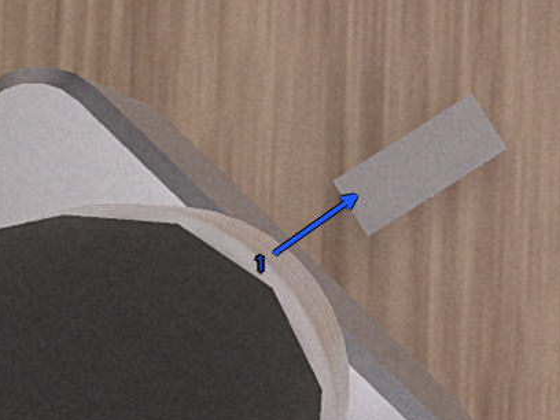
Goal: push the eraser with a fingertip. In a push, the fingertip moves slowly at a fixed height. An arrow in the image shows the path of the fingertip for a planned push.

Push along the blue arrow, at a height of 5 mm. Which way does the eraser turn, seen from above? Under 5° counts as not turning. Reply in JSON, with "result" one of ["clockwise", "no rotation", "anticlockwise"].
{"result": "no rotation"}
